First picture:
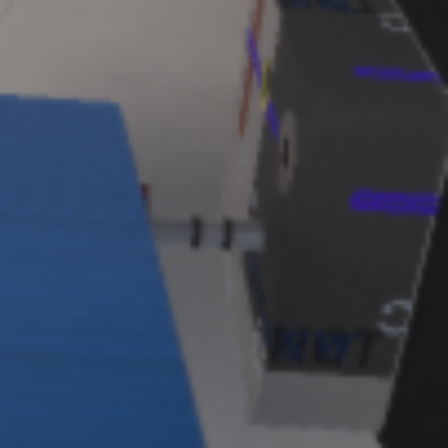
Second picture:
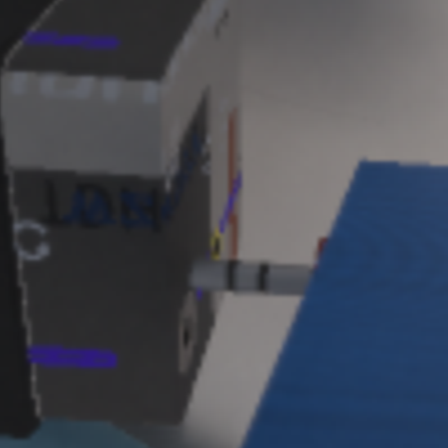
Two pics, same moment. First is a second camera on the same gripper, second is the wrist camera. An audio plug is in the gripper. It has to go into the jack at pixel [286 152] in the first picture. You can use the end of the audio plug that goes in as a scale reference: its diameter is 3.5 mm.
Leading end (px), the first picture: [266, 236]
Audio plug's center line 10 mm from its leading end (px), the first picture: [179, 230]
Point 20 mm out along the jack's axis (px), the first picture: [107, 140]
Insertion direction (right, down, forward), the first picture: [1.00, 0.07, 0.05]
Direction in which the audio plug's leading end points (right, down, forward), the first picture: [1.00, 0.07, 0.05]
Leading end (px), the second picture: [189, 273]
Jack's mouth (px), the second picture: [187, 332]
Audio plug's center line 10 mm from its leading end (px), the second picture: [280, 279]
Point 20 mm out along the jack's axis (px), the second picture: [360, 343]
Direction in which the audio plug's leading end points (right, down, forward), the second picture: [-1.00, -0.07, -0.05]
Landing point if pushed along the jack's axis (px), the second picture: [179, 272]
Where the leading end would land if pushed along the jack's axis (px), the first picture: [275, 237]
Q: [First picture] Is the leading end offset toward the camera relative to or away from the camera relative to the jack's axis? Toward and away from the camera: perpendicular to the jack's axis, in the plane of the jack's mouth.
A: Away
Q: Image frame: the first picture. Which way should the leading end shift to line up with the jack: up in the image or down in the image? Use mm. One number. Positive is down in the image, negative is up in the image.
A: -9
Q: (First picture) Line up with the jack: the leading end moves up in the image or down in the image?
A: Up
